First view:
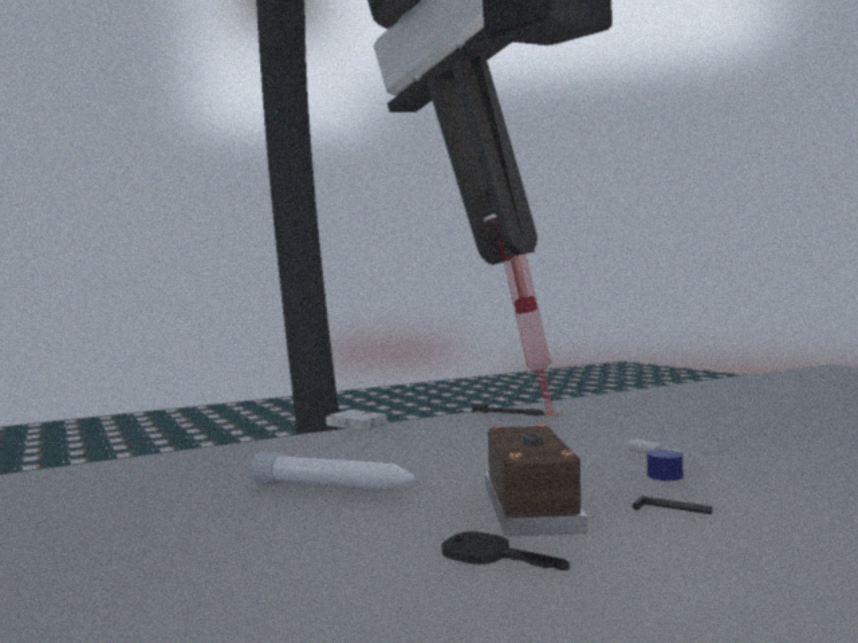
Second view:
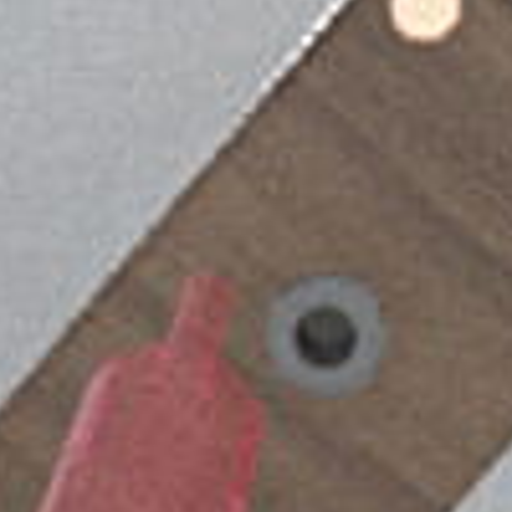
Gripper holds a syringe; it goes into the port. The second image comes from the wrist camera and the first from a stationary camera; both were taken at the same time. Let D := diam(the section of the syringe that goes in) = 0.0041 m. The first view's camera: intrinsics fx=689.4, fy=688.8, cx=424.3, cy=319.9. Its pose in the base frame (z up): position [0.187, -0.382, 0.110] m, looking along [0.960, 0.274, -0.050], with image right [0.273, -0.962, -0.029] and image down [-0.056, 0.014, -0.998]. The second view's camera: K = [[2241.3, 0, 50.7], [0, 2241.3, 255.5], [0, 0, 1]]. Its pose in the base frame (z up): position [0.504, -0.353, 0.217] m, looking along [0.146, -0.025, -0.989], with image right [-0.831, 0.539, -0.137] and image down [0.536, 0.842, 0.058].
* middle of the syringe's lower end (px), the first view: [550, 414]
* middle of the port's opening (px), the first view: [532, 435]
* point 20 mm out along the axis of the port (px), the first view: [531, 394]
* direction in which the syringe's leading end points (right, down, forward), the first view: [0.19, 0.96, -0.20]
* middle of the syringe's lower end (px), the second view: [209, 289]
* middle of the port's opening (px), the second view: [325, 336]
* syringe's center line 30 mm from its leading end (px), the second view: [160, 458]
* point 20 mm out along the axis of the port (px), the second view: [320, 363]
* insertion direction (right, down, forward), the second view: [0.14, -0.06, 0.99]
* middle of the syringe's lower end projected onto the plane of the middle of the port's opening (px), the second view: [217, 281]
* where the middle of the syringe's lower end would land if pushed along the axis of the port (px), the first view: [551, 433]
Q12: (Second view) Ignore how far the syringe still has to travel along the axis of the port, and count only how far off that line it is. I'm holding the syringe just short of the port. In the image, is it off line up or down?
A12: up
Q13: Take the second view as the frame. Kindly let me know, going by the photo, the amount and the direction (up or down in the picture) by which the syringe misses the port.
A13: Up, 4 mm
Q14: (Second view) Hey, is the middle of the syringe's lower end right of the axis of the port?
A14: no
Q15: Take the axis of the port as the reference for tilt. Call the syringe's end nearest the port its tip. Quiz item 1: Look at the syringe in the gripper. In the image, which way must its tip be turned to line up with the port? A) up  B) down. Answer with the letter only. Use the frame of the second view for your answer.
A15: B
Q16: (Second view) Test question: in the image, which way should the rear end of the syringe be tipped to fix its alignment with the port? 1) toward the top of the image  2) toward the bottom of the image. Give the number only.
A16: 1
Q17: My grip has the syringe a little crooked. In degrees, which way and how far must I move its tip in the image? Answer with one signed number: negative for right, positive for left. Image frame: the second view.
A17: 2.2°
